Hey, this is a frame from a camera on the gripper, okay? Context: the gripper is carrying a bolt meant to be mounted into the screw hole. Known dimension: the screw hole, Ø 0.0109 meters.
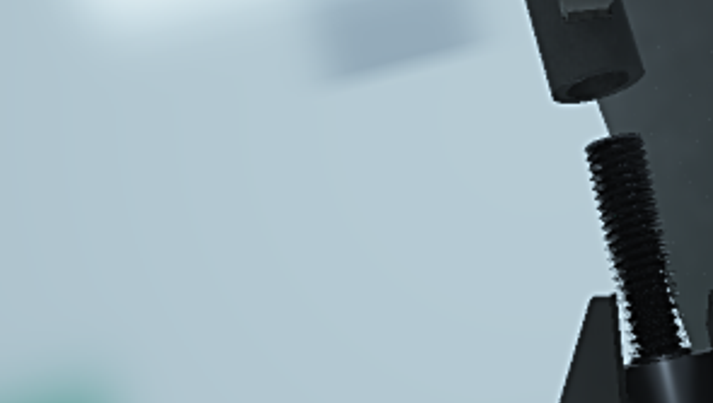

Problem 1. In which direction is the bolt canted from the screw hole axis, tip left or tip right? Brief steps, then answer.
Tip at x=613, y=141
30 mm back along its center line: x=655, y=331
If it were straight, that would be at x=669, y=328
The difference has a component of 13.8 px left
At about 6.68 px/mm, that's 13.8 / 6.68 = 2.1 mm
Its rear end leans asin(2.1 / 30) = 4° that way, so its tip points right
Answer: right
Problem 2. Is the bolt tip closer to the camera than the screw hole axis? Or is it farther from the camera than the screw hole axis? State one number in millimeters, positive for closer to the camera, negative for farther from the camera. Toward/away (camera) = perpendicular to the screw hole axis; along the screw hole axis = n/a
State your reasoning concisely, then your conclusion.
Tip at x=613, y=141, screw hole at x=598, y=85
Gap along the axis ≈ 9.4 mm
Pushed straight in, it lands at x=597, y=88
Its miss has a component of 2.8 px farther from the camera
Scale that way ≈ 1.82 px/mm
Offset = 2.8 / 1.82 = 1.5 mm
Answer: -1.5
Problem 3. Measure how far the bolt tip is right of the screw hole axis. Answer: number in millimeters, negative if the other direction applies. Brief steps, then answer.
Tip at x=613, y=141, screw hole at x=598, y=85
Gap along the axis ≈ 9.4 mm
Pushed straight in, it lands at x=597, y=88
Its miss has a component of 1.9 px left
Scale that way ≈ 6.17 px/mm
Offset = 1.9 / 6.17 = 0.3 mm
Answer: -0.3
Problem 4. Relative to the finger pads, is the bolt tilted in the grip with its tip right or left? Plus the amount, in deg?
left, 9°
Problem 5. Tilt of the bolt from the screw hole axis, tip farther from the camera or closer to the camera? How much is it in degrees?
closer, 1°
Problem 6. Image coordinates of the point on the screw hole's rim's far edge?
x=601, y=94
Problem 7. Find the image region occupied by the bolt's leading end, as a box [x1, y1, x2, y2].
[584, 132, 642, 150]
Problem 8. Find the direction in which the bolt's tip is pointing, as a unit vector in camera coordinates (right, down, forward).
[-0.19, -0.95, 0.26]
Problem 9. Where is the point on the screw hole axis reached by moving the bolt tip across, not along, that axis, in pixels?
x=614, y=139
